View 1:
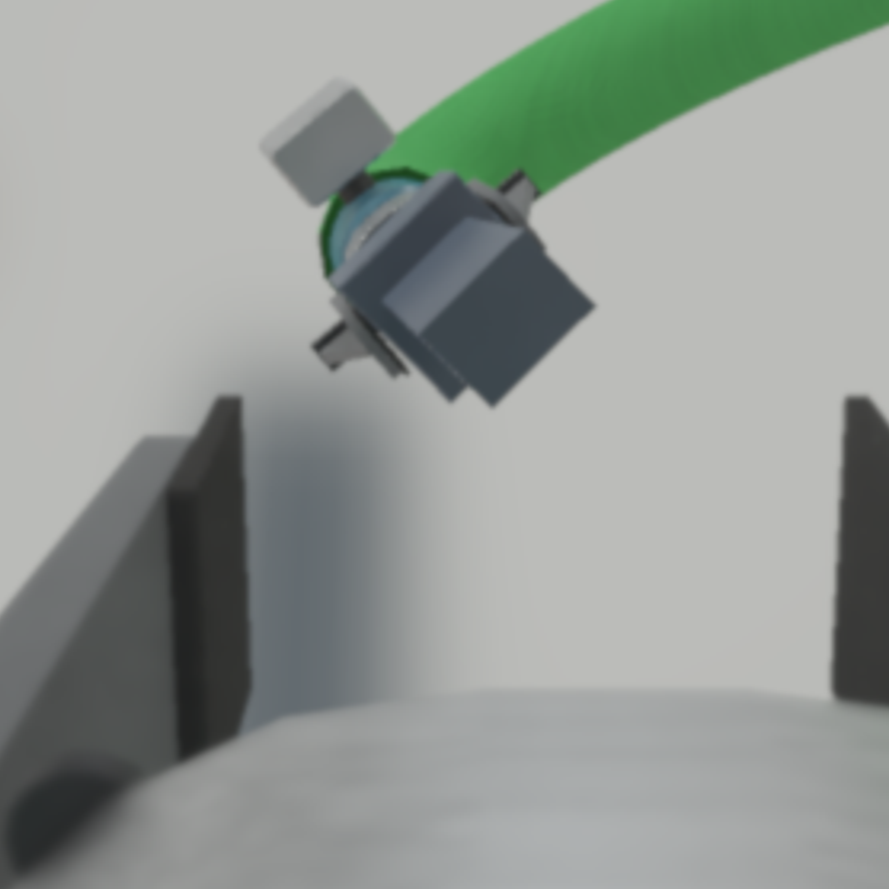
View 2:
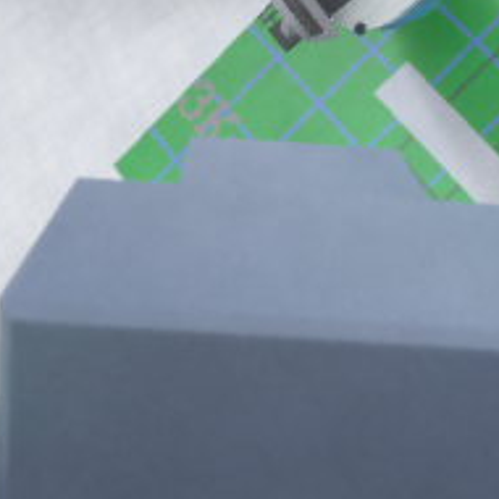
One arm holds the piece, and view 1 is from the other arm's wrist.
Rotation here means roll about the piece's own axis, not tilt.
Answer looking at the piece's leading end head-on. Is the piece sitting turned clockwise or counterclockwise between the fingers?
counterclockwise
